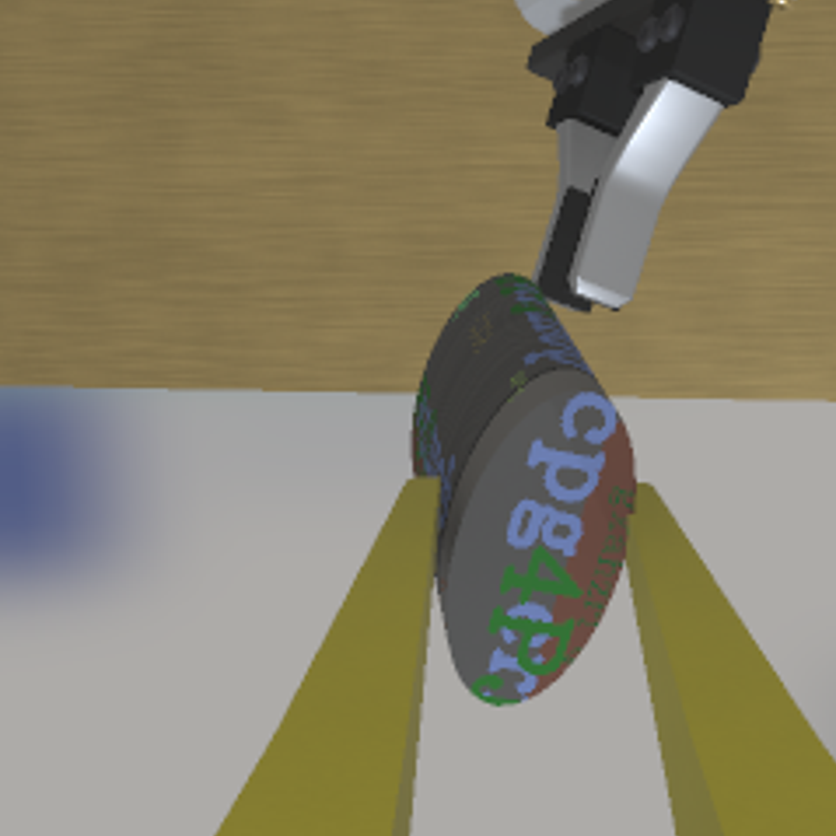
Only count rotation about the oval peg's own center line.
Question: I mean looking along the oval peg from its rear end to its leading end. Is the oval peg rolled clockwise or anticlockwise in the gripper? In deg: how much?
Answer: 13.6° clockwise
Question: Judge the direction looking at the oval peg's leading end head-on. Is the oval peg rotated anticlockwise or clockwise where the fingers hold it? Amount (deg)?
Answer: 13.6° anticlockwise
